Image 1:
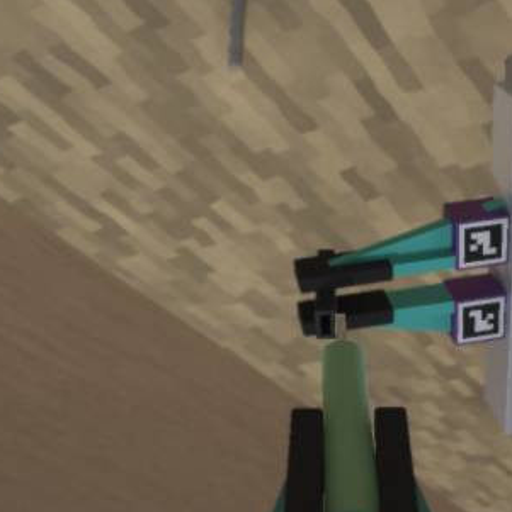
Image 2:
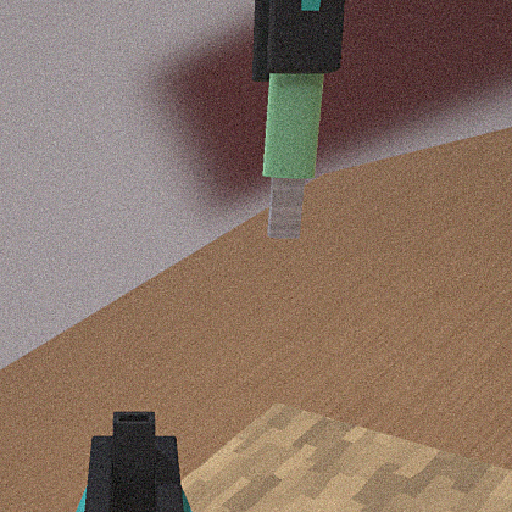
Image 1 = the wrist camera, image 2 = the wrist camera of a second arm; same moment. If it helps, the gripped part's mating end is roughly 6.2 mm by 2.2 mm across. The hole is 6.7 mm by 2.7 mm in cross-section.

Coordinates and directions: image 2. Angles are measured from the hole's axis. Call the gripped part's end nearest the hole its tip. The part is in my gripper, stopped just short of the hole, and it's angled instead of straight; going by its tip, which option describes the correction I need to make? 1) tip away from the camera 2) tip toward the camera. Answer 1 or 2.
2
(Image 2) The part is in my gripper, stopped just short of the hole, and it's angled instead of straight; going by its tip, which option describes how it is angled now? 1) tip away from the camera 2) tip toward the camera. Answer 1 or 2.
1
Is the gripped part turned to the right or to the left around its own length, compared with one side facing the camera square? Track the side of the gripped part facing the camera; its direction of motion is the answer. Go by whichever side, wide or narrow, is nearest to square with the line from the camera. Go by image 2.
right
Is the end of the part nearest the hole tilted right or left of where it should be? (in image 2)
left
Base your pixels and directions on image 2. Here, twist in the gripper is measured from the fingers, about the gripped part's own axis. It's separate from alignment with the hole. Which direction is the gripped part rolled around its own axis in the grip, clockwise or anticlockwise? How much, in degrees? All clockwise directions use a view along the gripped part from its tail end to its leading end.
0.0°
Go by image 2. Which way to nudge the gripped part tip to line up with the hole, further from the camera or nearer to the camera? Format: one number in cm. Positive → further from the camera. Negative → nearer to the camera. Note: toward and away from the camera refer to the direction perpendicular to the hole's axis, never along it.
+0.11
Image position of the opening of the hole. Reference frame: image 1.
(325, 325)
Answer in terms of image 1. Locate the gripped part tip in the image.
(340, 325)
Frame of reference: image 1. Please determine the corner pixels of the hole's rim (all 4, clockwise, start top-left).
(320, 315), (329, 315), (330, 334), (321, 334)
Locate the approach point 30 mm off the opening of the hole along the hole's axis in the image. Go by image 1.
(324, 396)
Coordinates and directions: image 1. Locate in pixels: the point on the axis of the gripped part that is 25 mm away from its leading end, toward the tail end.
(345, 400)
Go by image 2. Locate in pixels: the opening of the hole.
(134, 417)
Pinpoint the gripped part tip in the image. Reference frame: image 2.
(283, 237)
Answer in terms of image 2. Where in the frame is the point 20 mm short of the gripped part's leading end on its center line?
(291, 140)
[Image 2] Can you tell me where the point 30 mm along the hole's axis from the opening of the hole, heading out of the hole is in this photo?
(134, 293)
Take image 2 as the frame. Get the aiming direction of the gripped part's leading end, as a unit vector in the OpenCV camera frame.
[-0.02, 0.98, 0.21]
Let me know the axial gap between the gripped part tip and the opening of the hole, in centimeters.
4.38
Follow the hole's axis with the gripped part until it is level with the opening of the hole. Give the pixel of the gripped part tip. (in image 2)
(273, 429)
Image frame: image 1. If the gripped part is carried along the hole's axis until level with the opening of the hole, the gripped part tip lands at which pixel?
(339, 229)
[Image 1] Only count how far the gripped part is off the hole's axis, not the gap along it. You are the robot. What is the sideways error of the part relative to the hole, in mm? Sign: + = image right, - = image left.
+3.7 mm
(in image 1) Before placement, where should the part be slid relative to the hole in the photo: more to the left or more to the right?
It should be slid more to the left.
